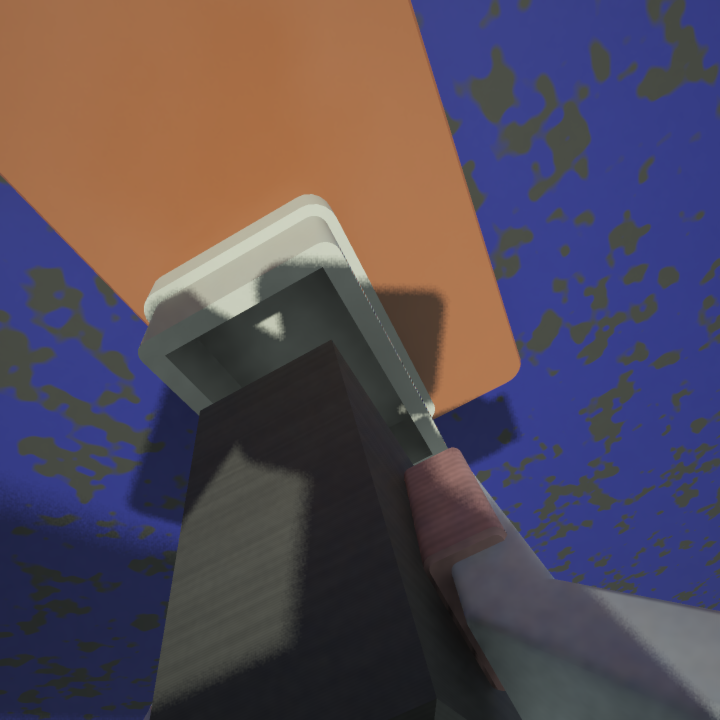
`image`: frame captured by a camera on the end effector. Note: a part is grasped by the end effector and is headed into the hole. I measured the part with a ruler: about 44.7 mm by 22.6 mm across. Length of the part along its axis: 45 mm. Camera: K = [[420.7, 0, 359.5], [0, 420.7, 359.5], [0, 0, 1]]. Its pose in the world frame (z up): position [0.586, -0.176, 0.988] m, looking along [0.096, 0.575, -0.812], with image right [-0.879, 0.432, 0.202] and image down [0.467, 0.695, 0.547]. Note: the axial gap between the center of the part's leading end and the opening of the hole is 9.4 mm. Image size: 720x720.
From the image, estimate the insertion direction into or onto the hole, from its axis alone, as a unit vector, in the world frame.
[0.00, 0.00, -1.00]

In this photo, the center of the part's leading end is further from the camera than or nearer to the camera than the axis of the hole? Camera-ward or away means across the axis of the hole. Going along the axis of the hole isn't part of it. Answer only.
Further

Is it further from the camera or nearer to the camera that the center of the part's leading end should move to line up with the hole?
Nearer

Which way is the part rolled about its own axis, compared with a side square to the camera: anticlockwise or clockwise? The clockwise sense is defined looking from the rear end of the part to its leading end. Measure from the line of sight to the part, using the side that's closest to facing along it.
Anticlockwise
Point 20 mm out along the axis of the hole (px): (337, 496)

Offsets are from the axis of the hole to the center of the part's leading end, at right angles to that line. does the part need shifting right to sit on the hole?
no

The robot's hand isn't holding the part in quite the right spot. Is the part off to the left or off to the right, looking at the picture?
It's off to the right.
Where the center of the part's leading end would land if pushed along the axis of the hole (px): (327, 421)
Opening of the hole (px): (320, 413)
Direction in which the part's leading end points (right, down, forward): [-0.20, -0.55, 0.81]

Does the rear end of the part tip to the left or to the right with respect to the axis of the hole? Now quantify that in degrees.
Right, 0.1 degrees
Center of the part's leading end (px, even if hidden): (334, 456)
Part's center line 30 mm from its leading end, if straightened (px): (372, 637)
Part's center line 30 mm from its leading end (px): (372, 636)
